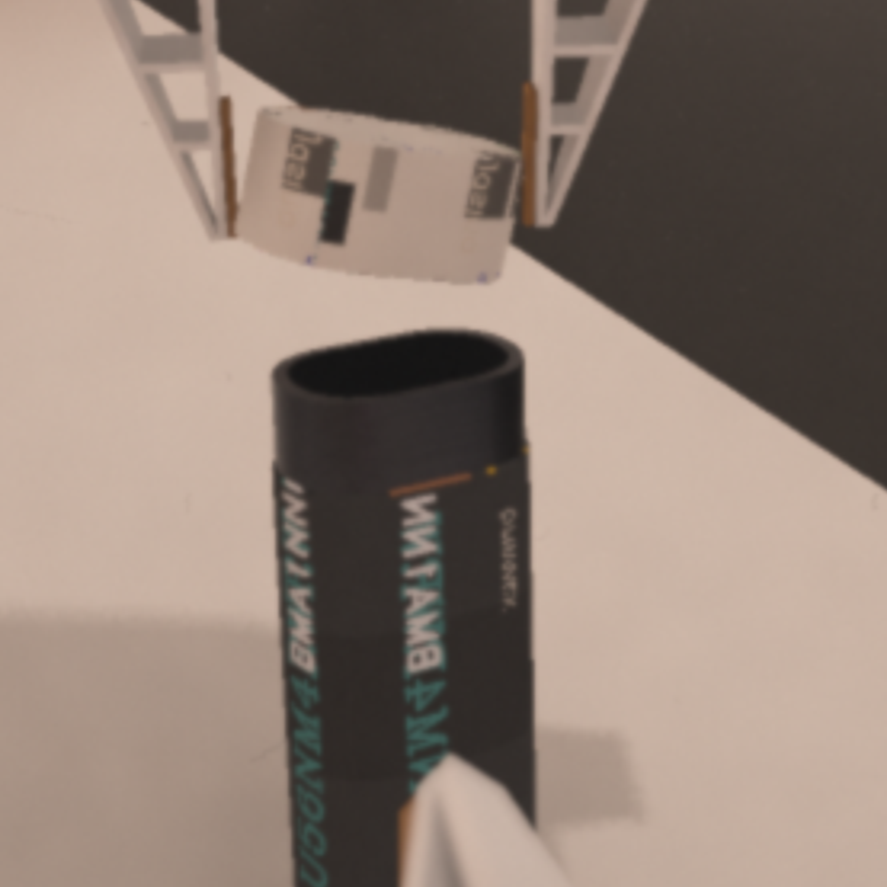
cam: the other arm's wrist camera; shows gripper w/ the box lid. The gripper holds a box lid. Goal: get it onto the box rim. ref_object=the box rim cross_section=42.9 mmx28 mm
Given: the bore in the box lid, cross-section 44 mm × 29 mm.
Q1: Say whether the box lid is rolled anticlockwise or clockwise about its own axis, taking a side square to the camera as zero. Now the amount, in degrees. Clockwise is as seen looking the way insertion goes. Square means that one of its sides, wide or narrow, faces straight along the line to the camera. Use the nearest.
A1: anticlockwise, 29 degrees

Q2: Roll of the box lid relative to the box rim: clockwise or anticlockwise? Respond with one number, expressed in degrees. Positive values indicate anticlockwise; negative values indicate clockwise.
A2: 2
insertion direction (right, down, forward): [0.04, 0.97, 0.23]

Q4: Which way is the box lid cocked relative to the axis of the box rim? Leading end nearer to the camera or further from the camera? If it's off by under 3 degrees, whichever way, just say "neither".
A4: nearer

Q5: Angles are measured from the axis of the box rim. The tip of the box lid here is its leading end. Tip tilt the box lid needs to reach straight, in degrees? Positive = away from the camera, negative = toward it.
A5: +5°
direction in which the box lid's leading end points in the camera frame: [-0.20, 0.97, 0.14]

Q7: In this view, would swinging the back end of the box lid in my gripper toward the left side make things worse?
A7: No
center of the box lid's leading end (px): (369, 253)
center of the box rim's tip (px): (398, 363)
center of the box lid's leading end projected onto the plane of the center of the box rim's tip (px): (372, 333)

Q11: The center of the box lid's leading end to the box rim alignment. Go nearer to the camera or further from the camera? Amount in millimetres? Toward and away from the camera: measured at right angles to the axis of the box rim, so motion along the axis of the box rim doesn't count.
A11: nearer, 15.7 mm

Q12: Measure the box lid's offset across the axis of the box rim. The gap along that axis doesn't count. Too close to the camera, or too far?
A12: Too far.
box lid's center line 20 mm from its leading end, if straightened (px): (364, 140)
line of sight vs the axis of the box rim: 70 degrees
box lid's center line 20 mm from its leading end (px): (392, 141)

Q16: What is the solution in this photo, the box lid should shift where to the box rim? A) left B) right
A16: B

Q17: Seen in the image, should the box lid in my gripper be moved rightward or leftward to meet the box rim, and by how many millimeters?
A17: Rightward, 4.3 mm
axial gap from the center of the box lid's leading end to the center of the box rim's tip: 14.6 mm

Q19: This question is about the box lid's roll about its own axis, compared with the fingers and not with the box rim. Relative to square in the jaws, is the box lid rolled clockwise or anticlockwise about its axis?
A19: anticlockwise
